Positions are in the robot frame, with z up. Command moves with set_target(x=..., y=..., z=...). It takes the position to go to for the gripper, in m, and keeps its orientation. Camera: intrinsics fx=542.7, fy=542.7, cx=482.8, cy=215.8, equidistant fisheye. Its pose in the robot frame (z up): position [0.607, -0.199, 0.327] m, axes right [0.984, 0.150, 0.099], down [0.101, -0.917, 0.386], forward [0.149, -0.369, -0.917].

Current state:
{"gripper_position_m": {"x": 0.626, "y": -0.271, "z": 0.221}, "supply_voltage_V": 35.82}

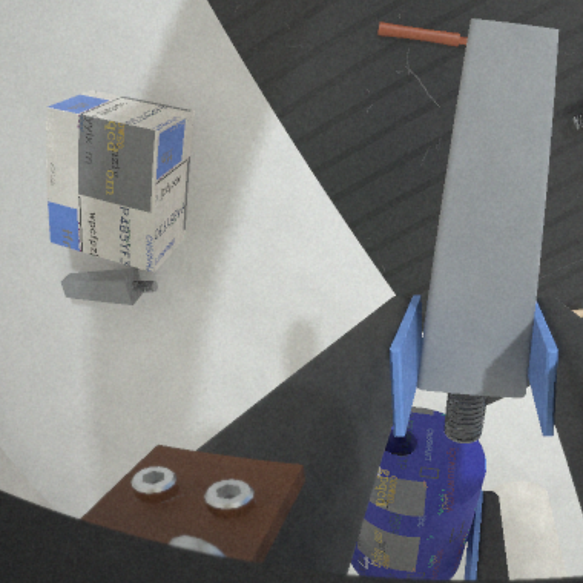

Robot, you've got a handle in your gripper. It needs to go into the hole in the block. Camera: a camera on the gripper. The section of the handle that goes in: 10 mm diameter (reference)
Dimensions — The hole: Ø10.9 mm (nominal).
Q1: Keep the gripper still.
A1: set_target(x=0.626, y=-0.271, z=0.221)
